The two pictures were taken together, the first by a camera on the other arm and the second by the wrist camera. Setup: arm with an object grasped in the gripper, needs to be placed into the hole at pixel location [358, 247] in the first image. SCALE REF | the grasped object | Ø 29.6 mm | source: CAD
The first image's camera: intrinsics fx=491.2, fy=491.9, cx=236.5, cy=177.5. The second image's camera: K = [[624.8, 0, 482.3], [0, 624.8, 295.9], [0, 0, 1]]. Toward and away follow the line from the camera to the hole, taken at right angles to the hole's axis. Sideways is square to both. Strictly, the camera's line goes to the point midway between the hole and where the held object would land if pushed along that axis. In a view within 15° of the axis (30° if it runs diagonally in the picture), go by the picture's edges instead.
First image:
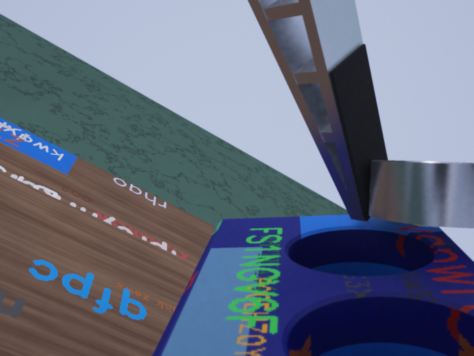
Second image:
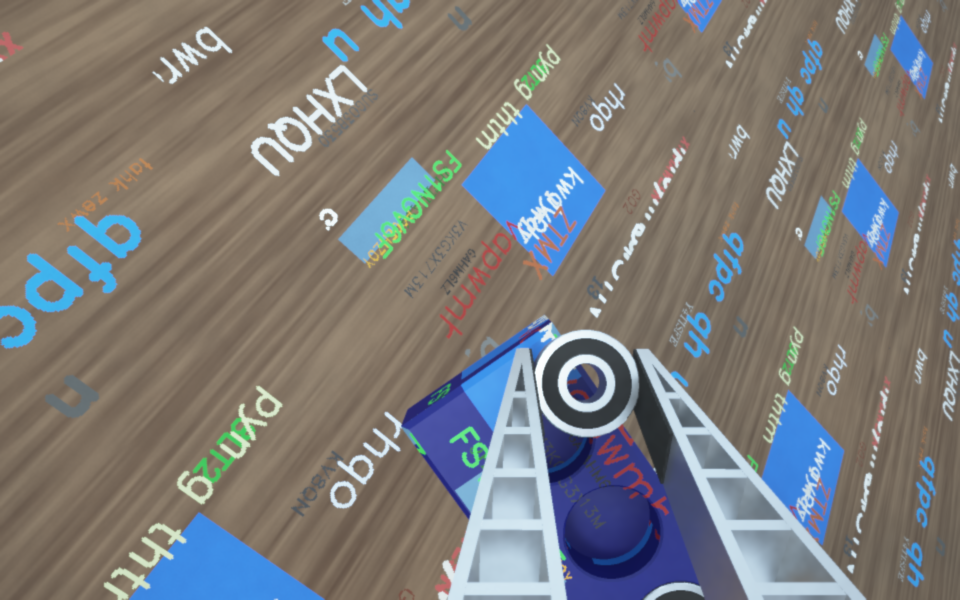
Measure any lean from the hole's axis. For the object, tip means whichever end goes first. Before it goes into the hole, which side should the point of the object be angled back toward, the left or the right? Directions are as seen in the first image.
It should be angled back toward the right.
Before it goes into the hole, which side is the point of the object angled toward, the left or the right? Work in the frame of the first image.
It's angled toward the left.
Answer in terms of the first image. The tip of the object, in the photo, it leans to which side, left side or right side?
left
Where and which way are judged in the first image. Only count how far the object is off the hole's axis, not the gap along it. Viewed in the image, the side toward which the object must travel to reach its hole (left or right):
Left
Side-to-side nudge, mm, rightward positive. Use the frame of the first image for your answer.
-16 mm
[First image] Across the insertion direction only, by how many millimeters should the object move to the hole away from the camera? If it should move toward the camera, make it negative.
-12 mm
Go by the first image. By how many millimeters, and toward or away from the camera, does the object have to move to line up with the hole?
12 mm toward the camera.
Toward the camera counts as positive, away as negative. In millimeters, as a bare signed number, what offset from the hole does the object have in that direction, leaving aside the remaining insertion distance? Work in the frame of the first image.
-12
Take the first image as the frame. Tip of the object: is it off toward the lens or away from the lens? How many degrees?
Toward the lens, 10.4°
